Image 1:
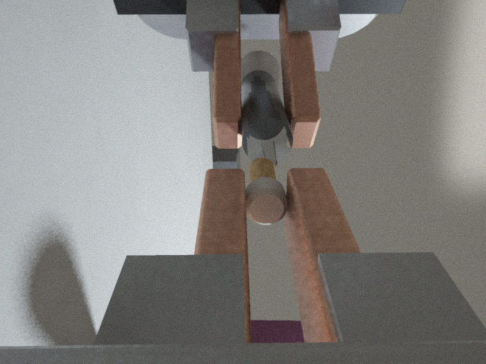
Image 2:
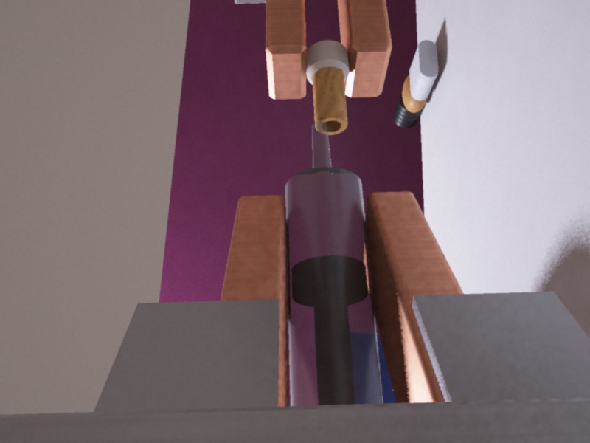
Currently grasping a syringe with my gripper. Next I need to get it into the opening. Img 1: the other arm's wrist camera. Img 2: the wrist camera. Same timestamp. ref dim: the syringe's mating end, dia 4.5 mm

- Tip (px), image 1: [271, 163]
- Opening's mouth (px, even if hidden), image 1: [261, 169]
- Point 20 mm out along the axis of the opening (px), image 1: [258, 144]
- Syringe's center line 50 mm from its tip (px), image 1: [262, 110]
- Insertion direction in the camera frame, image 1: [0.01, 0.46, -0.89]
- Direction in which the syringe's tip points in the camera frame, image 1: [0.02, 0.47, -0.88]
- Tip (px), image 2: [319, 125]
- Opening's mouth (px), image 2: [331, 126]
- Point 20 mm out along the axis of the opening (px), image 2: [336, 198]
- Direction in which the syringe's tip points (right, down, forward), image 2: [-0.03, -0.90, 0.44]
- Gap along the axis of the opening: 0.8 mm
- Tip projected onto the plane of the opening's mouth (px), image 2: [319, 123]
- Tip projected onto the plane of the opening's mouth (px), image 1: [271, 164]

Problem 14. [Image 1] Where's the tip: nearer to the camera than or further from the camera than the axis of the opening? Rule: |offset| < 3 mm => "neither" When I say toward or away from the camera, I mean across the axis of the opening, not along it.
neither

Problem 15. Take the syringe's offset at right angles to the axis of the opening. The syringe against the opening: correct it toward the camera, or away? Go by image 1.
away

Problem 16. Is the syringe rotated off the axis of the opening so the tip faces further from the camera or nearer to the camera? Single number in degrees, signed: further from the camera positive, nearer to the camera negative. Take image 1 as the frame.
1

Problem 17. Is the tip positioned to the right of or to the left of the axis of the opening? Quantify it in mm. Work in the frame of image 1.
Right, 3.3 mm

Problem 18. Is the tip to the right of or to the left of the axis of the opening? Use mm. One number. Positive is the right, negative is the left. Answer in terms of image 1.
3.3
